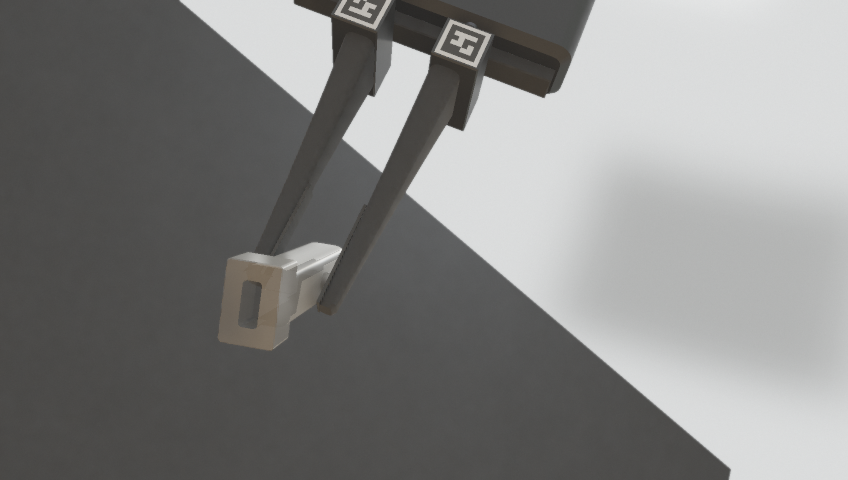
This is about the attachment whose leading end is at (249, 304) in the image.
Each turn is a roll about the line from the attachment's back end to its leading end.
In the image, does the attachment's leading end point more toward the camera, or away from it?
toward

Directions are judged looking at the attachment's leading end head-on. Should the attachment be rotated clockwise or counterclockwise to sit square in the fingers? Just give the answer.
clockwise

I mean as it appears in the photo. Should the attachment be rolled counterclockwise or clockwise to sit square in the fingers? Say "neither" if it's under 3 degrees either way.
clockwise

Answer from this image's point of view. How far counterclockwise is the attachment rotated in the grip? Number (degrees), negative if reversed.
13
